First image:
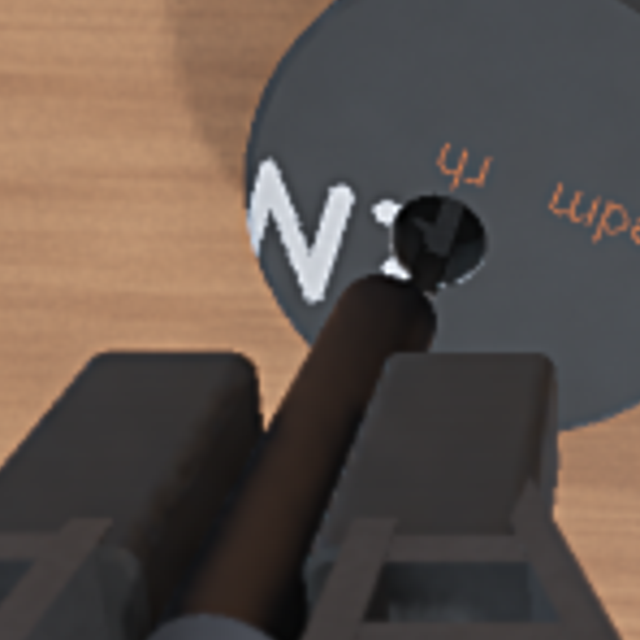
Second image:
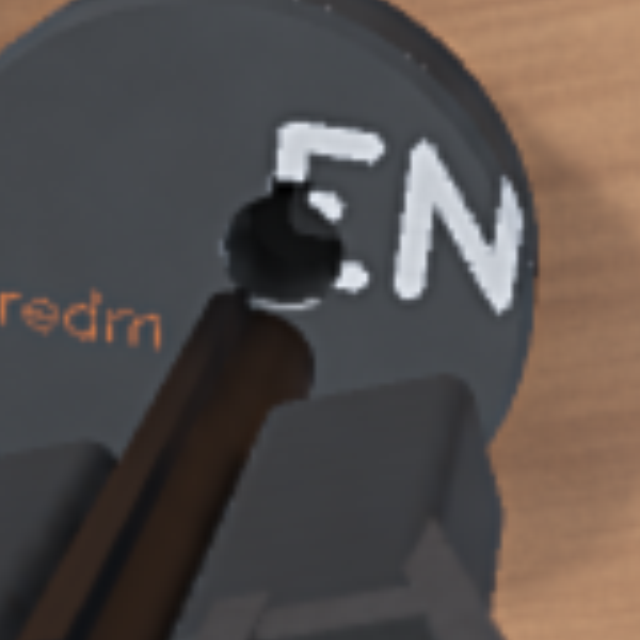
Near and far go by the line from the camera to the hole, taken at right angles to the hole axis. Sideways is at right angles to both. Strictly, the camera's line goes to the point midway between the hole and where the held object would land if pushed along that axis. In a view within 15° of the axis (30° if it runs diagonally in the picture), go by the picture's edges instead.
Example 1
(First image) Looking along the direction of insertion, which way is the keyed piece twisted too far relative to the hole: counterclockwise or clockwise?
counterclockwise
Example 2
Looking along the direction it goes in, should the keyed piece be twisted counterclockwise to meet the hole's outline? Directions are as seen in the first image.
No.
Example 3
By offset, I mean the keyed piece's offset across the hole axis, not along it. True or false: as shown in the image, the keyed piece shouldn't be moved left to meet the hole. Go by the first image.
True
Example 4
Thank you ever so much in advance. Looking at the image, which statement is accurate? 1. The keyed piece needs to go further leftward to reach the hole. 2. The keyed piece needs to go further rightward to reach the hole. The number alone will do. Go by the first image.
2
